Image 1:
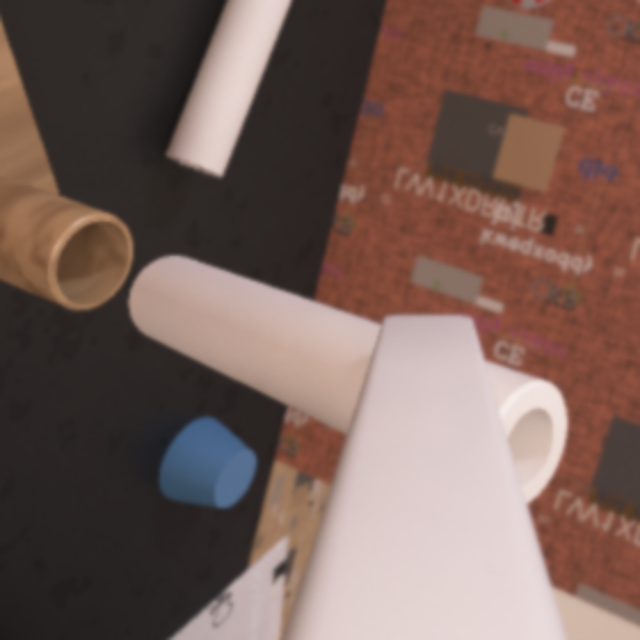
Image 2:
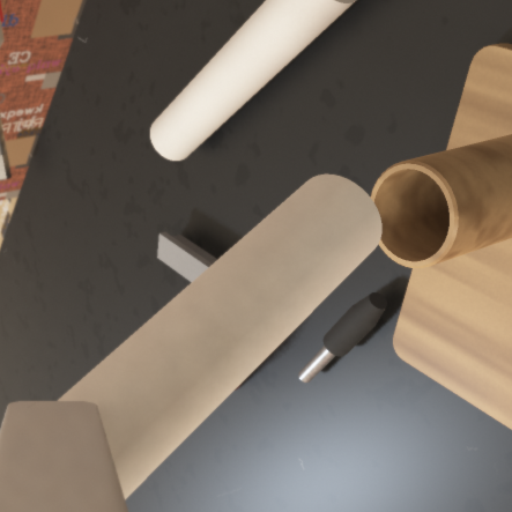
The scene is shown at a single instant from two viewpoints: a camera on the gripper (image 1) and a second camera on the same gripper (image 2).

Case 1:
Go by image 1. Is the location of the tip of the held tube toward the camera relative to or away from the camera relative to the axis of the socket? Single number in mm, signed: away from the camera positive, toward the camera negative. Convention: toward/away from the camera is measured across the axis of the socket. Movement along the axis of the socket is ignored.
3

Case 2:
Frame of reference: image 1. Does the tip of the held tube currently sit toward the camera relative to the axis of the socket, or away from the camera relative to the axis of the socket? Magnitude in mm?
3 mm away

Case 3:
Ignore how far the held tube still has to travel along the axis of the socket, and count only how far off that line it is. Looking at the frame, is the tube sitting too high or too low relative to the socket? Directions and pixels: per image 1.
Too low

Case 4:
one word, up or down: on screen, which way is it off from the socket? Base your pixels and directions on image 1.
down

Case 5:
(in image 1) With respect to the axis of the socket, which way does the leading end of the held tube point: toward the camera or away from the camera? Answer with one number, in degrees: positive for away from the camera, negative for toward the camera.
20.6

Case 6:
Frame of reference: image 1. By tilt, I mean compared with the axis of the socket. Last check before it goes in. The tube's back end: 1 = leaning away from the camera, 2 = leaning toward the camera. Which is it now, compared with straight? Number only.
2

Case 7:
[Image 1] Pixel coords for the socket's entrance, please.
x=94, y=262

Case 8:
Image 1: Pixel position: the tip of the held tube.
x=171, y=298

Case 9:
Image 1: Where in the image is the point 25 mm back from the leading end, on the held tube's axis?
x=256, y=333

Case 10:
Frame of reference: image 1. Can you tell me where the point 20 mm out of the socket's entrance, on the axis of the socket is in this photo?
x=185, y=299

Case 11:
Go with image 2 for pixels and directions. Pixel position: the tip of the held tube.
x=338, y=217

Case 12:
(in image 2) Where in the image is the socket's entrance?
x=409, y=216

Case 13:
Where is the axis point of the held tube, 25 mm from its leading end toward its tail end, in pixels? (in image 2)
x=236, y=312

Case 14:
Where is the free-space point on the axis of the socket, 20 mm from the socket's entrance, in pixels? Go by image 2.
x=318, y=243

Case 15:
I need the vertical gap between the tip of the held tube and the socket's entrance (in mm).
15

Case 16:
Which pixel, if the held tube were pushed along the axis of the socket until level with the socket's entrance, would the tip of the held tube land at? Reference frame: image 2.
x=407, y=197

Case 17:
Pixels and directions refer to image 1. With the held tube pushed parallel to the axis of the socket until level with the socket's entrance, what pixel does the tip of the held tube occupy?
x=104, y=271

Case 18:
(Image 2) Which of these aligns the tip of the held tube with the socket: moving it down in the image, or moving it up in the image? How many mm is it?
3 mm down

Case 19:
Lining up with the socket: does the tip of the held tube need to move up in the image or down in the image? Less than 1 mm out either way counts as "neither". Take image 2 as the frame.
Down
